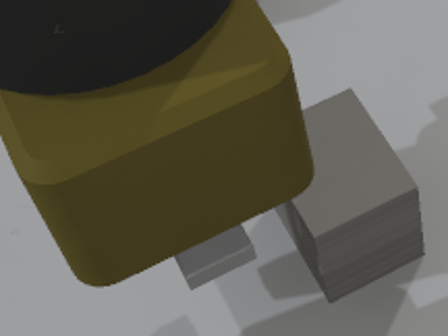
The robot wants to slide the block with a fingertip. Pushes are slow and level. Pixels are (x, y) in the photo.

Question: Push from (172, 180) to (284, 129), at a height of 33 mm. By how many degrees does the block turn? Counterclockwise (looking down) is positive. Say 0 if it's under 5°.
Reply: -23
